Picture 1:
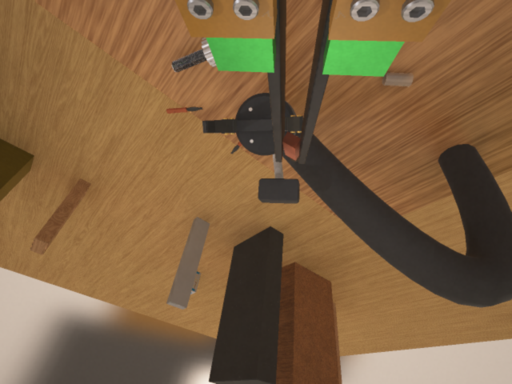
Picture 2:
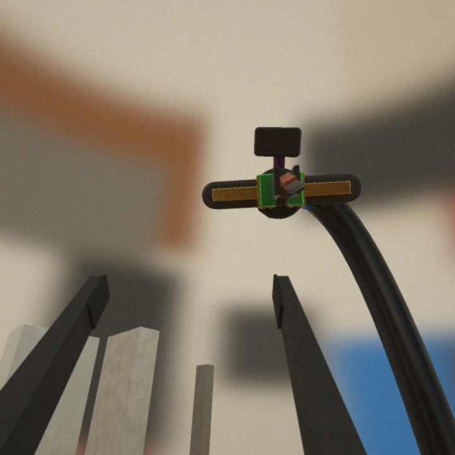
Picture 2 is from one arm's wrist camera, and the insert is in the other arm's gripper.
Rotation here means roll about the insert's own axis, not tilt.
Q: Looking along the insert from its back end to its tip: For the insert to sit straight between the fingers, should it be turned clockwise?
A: No
